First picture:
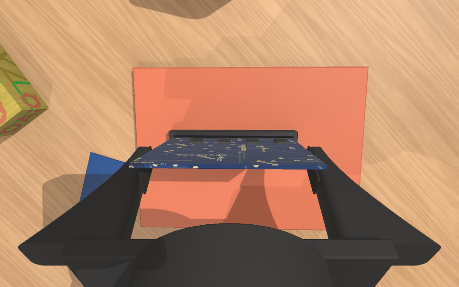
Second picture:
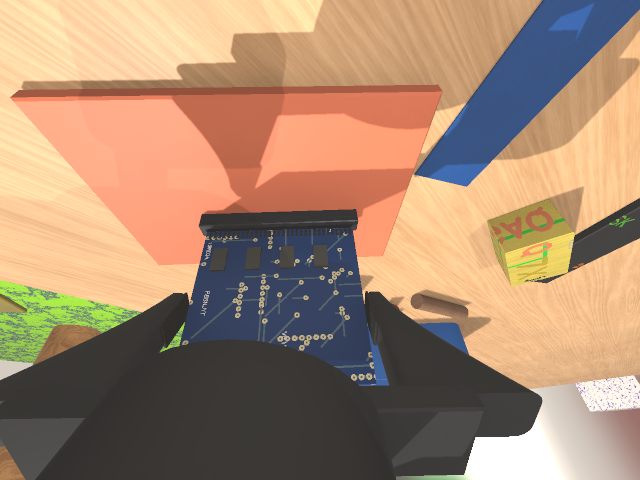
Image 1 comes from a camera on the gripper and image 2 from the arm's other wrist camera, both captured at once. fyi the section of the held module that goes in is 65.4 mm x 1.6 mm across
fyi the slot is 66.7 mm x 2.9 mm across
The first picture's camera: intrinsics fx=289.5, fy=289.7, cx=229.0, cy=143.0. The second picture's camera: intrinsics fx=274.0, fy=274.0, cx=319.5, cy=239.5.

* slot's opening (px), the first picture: (232, 138)
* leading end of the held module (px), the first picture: (231, 139)
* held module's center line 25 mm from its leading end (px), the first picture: (230, 146)
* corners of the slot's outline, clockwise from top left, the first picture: (172, 135), (293, 135), (293, 141), (172, 140)
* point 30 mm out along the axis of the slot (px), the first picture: (230, 147)
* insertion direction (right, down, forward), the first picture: [0.04, -0.16, 0.99]
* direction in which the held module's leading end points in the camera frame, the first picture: [0.03, -0.16, 0.99]
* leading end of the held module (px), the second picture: (280, 230)
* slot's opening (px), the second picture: (280, 228)
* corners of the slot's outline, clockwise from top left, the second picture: (205, 229), (352, 224), (352, 228), (207, 233)
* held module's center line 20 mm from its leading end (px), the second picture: (279, 268)
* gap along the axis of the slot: 1 mm
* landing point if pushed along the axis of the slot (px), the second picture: (280, 228)
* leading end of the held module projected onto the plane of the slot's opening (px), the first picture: (232, 138)
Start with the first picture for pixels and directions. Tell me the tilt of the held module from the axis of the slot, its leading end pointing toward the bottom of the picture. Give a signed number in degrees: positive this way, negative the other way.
0
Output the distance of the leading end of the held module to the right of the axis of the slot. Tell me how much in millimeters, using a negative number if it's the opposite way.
0
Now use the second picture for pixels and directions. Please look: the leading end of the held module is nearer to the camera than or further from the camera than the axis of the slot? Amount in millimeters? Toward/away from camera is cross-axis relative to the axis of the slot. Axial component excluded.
0 mm
